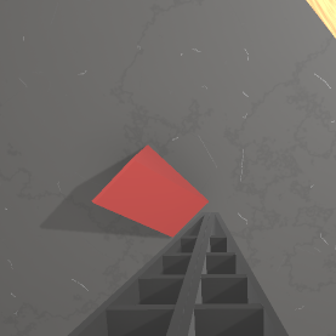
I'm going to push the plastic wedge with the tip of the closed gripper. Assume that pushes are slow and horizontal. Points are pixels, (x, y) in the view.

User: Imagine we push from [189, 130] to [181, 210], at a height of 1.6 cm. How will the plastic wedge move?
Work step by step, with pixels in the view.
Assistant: In the view, it goes mostly down.
The center of mass is at [147, 189].
The push's line passes right of the center of mass.
Pushing down, right of the center of mass, turns it clockwise.
Answer: It slides, and turns clockwise by about 25° (seen from above).
